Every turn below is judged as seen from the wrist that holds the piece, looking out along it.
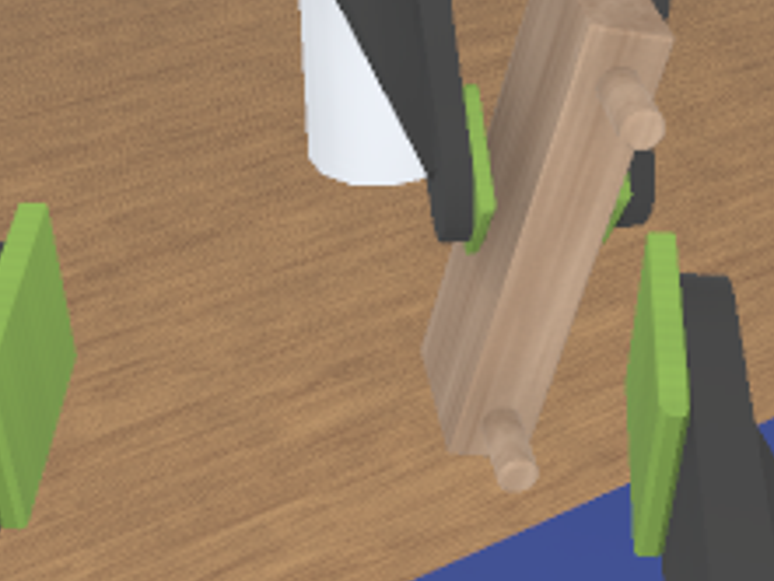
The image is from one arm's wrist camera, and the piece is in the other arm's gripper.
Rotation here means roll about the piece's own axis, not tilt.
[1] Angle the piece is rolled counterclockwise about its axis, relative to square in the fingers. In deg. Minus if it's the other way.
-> 15
